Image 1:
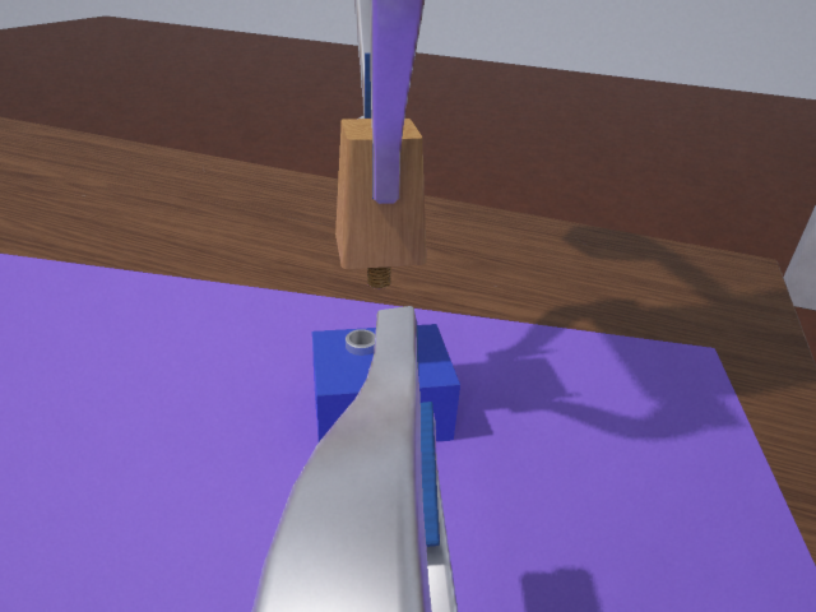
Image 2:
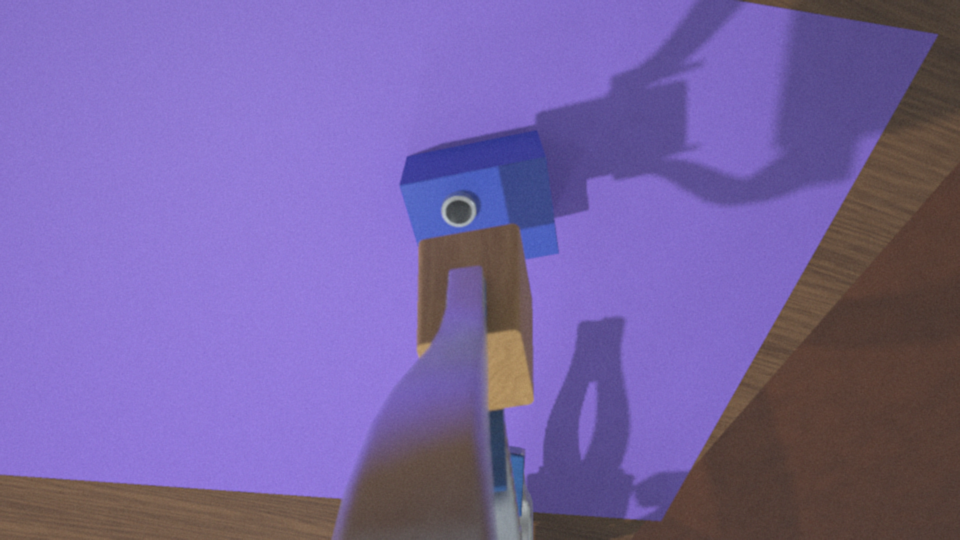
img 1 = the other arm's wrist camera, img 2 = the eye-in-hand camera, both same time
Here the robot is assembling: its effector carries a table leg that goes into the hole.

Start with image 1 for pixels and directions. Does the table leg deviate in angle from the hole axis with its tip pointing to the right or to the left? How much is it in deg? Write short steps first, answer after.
Tip at [379, 283]
30 mm back along its center line: [379, 216]
If it were straight, that would be at [381, 216]
The difference has a component of 1.3 px to the left
At about 2.6 px/mm, that's 1.3 / 2.6 = 0.5 mm
Its back end leans asin(0.5 / 30) = 1° that way, so its tip points to the right
Final answer: Right, 1°
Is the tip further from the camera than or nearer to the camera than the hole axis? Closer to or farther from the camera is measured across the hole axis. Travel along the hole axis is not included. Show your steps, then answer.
Image 1: tip at [379, 283], hole at [361, 337]
Image 2: tip at [477, 248], hole at [458, 212]
Let g be the gap along the axis, d the offset away from image 1's camera, and s the offset to the right in image 1
s ≈ 6.9 mm
In image 1 it looks 22.4 mm out along the axis: 0.81 g + 0.58 d - 0.01 s = 22.4
In image 2 it looks 12.6 mm out along the axis: 0.45 g - 0.89 d - 0.1 s = 12.6
Solving: g = 28.2 mm, d = -0.7 mm
Final answer: Nearer
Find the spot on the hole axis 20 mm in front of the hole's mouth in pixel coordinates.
[361, 299]
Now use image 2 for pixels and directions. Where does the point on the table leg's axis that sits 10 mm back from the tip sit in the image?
[477, 263]
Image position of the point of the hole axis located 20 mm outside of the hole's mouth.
[458, 236]
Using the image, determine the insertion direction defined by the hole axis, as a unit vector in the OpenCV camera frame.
[-0.02, -0.55, 0.84]
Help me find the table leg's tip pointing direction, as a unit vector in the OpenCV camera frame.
[0.00, -0.54, 0.84]
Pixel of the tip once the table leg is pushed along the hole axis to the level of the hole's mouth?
[476, 212]
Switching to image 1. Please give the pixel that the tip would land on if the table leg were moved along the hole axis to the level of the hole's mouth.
[377, 339]
